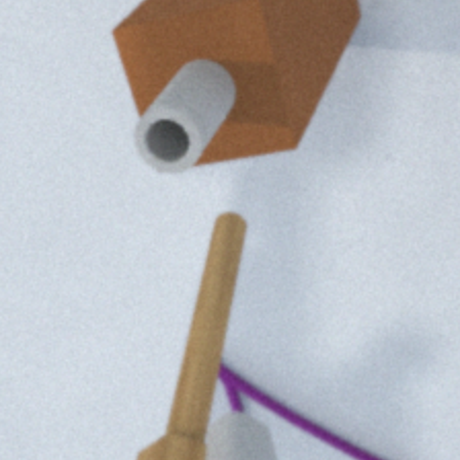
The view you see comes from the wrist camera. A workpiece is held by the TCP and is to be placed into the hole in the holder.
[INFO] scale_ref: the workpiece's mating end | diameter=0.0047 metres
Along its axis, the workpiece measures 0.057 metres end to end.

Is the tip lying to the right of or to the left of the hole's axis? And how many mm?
right, 11 mm

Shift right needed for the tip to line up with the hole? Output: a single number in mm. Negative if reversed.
-11
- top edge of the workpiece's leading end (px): (230, 211)
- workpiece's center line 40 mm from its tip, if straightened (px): (144, 387)
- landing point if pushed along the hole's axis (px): (242, 203)
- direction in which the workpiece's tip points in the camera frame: [0.15, -0.67, 0.73]
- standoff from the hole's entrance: 7 mm

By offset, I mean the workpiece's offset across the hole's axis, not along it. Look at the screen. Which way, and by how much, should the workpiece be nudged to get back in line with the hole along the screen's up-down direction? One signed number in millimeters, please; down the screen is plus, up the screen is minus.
-8 mm
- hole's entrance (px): (167, 141)
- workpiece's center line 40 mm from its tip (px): (187, 428)
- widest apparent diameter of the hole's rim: 46 px
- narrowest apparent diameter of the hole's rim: 40 px

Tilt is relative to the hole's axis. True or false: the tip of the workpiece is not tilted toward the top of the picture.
False

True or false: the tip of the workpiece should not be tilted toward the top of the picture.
True

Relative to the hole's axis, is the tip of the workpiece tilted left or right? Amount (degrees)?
left, 7°

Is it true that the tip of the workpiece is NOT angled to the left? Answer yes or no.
no
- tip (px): (230, 225)
